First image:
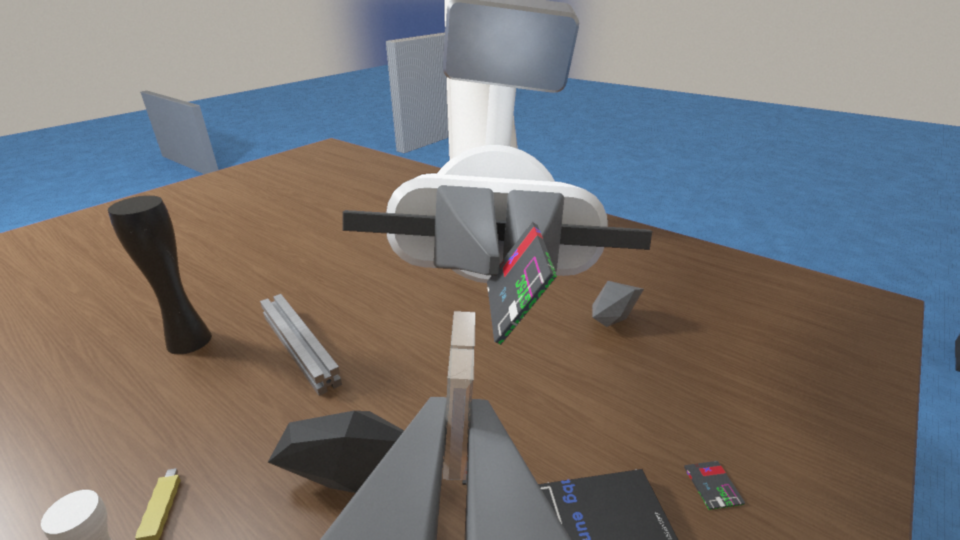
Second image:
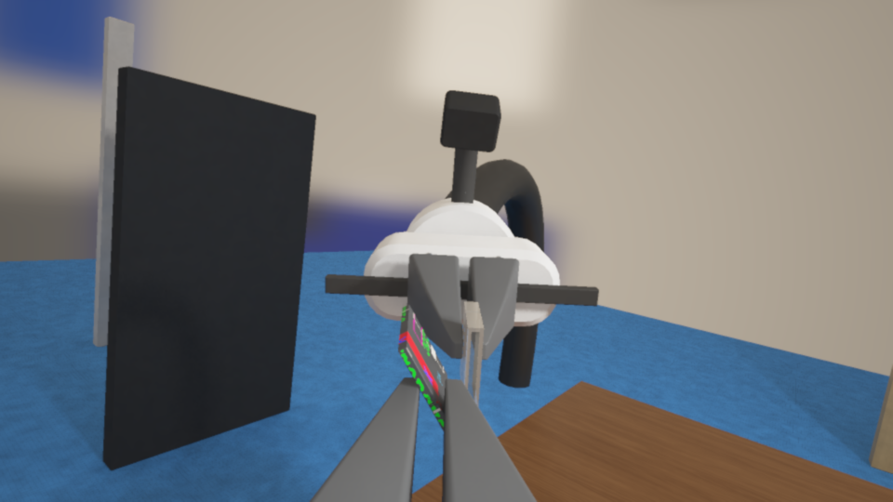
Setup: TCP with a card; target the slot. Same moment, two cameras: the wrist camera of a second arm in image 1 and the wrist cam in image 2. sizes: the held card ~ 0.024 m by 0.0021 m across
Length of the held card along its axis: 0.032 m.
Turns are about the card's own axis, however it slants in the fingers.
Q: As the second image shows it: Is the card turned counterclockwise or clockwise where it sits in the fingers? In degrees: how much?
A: 30° counterclockwise

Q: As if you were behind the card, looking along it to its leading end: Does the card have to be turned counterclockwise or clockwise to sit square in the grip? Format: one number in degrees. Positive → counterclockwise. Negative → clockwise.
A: -30

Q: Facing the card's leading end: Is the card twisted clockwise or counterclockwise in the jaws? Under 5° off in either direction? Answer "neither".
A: Clockwise
